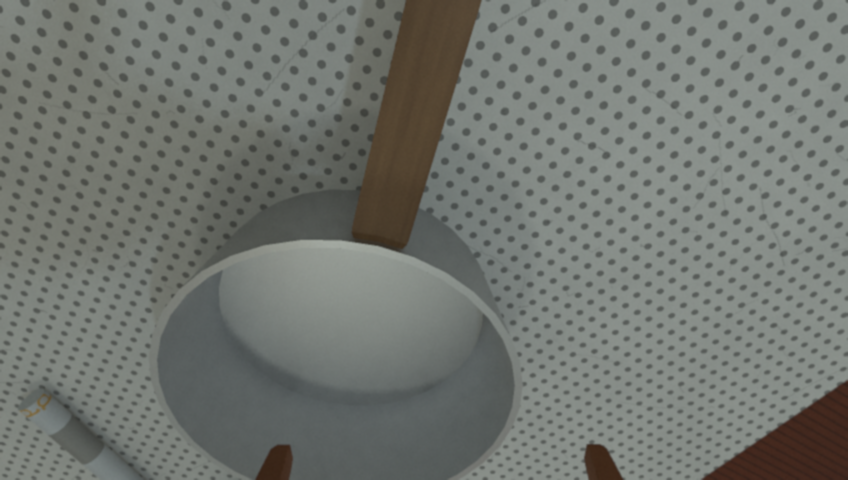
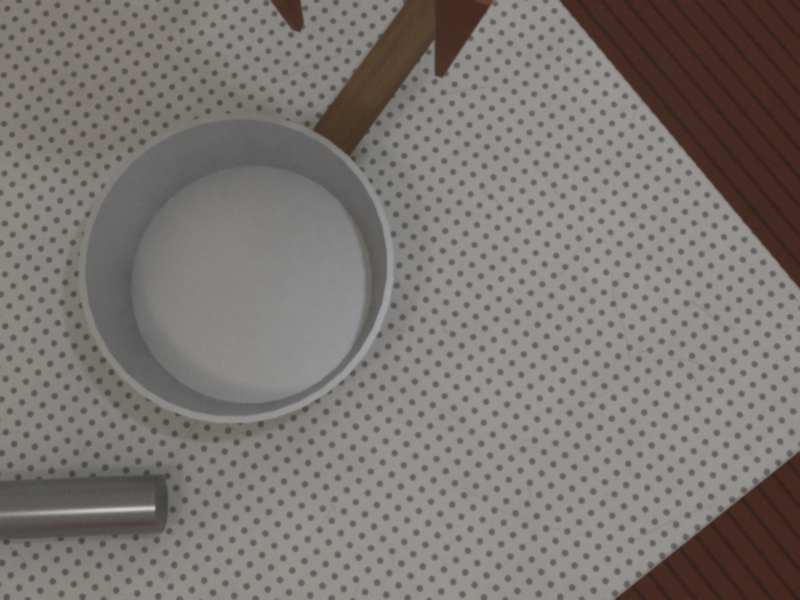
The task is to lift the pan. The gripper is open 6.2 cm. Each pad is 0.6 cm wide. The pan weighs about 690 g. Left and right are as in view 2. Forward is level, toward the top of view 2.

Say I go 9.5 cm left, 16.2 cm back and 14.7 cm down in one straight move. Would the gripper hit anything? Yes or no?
Yes
